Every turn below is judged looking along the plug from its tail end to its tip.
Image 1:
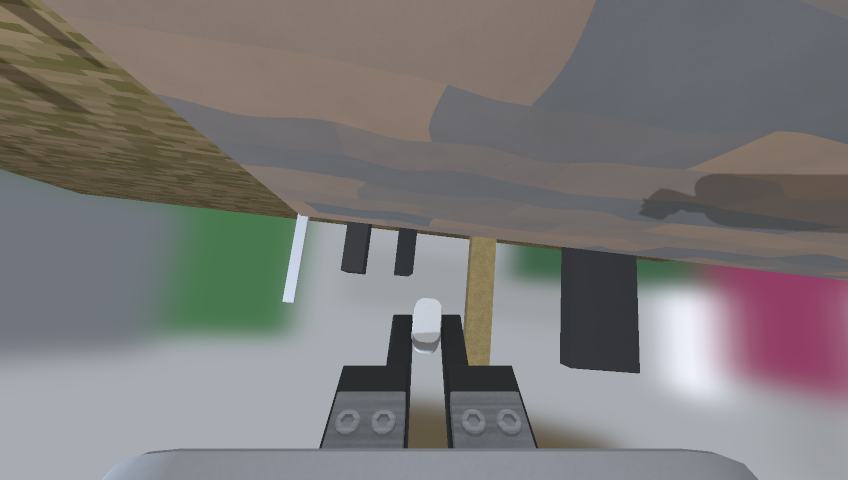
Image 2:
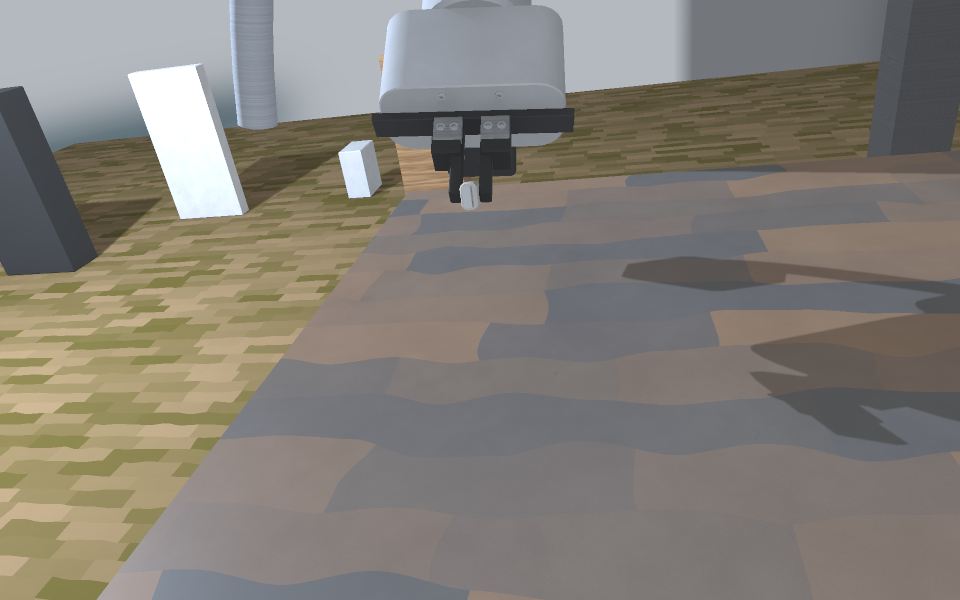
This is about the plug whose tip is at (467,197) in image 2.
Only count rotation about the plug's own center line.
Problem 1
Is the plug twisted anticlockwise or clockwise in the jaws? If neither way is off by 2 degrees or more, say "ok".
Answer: clockwise
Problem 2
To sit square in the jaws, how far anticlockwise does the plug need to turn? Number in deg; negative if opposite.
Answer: 6
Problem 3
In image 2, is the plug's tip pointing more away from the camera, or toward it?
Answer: toward
